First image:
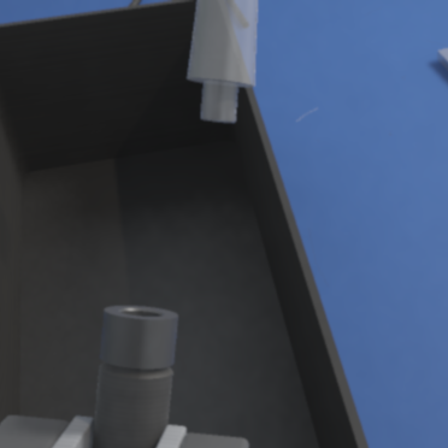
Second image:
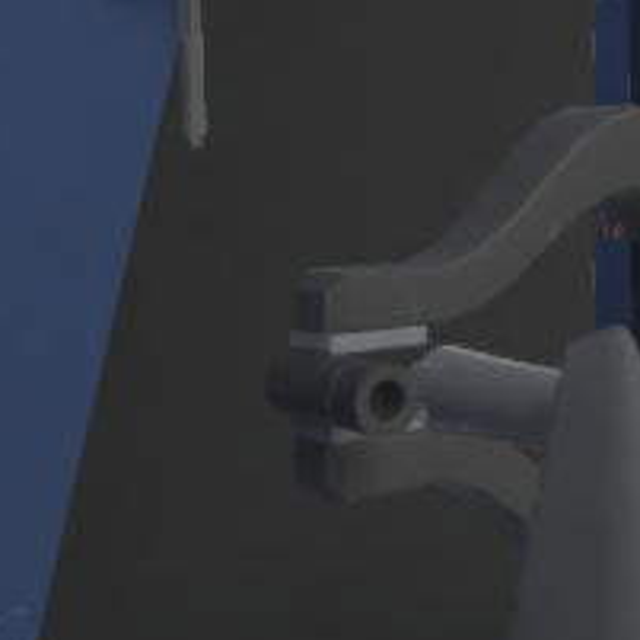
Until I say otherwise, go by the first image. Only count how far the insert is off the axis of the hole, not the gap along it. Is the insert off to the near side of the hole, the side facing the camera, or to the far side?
far
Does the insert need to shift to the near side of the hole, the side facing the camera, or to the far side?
near
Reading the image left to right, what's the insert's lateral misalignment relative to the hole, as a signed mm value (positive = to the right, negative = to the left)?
+6.9 mm
